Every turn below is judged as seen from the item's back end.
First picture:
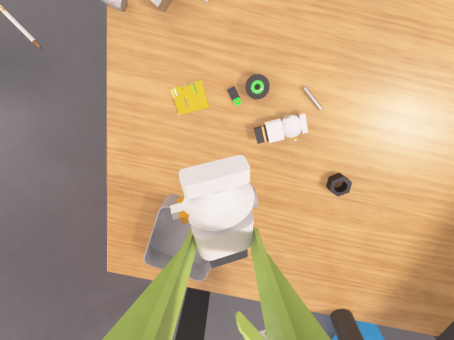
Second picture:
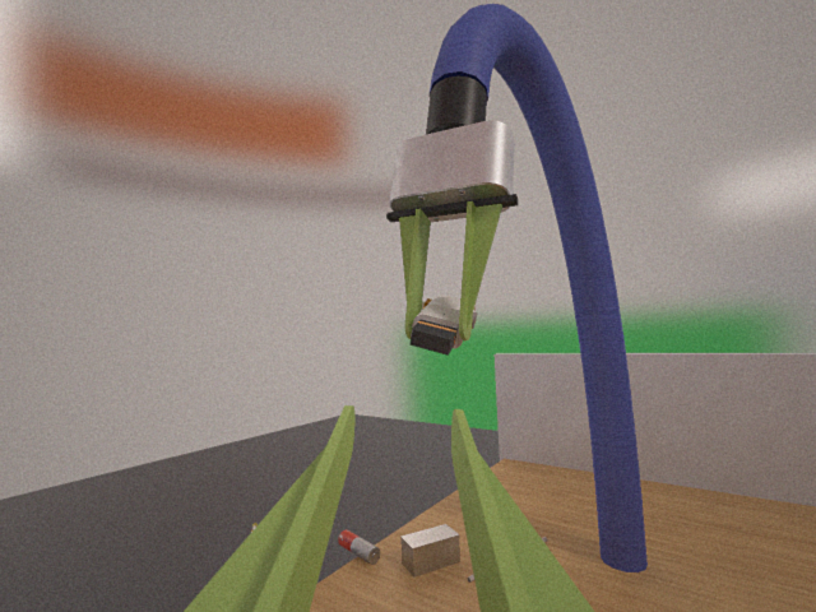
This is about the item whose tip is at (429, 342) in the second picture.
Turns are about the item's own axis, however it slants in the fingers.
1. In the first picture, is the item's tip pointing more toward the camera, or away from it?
away

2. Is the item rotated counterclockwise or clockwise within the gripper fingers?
counterclockwise

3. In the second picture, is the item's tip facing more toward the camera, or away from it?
toward
